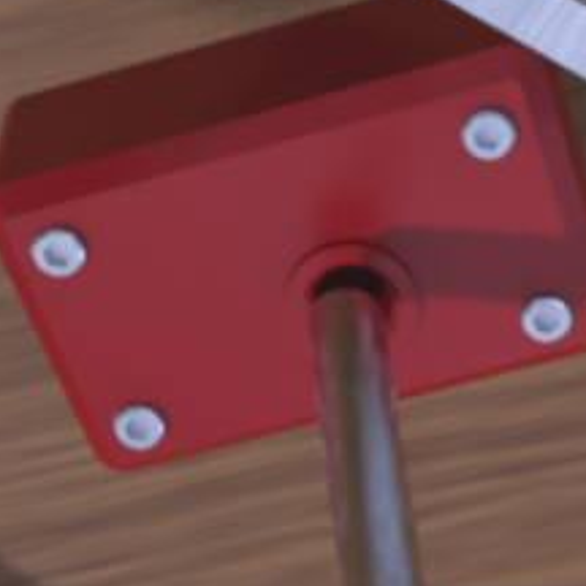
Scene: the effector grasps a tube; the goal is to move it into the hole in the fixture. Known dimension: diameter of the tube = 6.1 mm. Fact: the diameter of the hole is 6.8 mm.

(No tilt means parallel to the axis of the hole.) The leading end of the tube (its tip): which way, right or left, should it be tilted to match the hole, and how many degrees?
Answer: Right, 6°
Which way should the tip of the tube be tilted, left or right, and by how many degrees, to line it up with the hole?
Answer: Right, 6 degrees
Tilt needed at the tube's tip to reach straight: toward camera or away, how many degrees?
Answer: Away, 9°
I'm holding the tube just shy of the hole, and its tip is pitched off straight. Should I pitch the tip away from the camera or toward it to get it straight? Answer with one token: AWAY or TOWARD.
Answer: AWAY
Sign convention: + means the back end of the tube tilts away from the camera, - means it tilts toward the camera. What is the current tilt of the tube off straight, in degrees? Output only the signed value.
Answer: +9
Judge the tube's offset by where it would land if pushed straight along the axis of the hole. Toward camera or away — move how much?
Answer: 2.7 mm away from the camera.
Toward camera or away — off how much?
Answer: 2.7 mm toward the camera.
